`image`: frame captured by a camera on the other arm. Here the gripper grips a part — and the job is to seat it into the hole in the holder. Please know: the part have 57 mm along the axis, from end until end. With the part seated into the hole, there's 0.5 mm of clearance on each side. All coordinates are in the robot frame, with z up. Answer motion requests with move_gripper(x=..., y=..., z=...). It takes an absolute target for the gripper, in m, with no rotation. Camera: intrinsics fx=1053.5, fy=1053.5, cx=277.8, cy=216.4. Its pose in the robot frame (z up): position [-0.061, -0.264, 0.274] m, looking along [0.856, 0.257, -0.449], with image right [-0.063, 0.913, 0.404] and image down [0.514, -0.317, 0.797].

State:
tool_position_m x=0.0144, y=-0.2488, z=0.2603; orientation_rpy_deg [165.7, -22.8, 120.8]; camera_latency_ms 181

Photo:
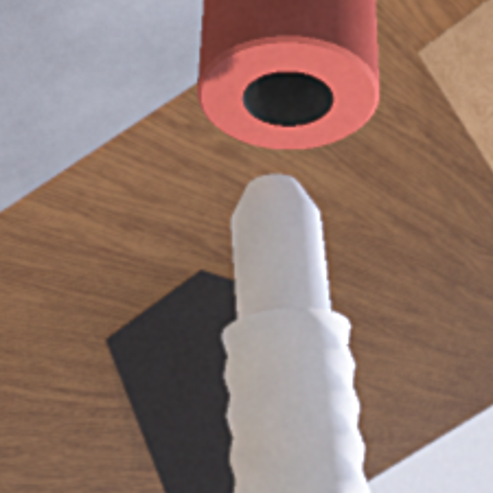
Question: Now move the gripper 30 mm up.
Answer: move_gripper(x=0.0144, y=-0.2488, z=0.2903)
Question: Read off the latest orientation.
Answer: [165.7, -22.8, 120.8]
